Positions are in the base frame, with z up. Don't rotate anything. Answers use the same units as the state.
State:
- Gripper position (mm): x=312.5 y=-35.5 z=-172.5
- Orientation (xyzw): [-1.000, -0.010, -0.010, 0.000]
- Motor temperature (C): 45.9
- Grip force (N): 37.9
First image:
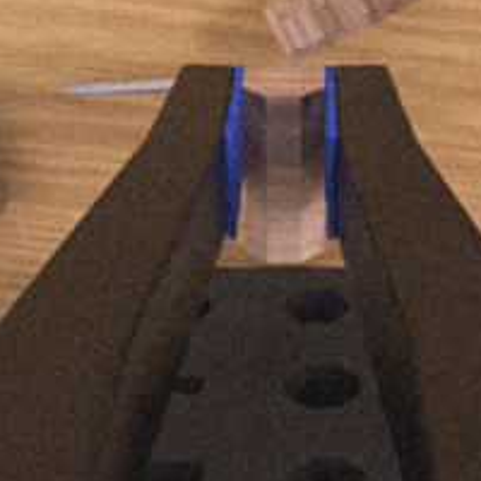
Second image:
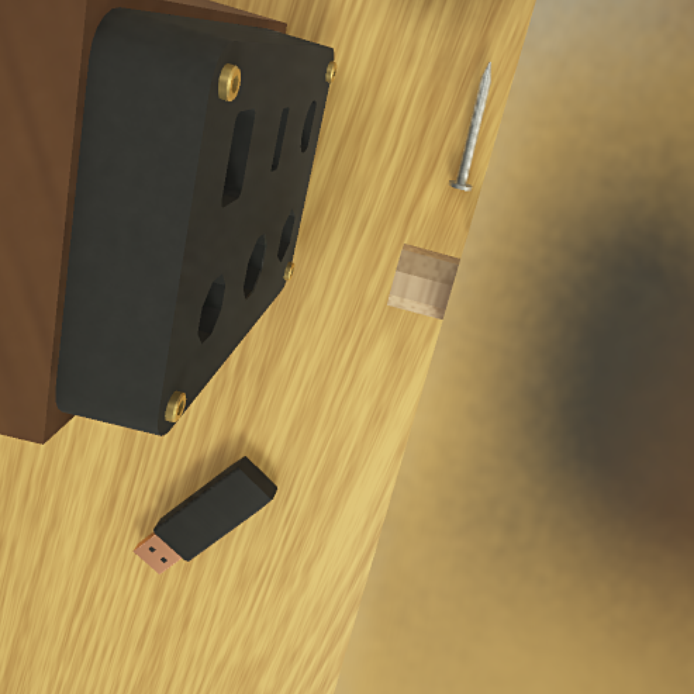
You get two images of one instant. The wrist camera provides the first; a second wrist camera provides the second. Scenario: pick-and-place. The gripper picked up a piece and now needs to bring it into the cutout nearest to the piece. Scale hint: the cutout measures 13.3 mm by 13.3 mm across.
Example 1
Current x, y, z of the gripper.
x=312.5 y=-35.5 z=-172.5
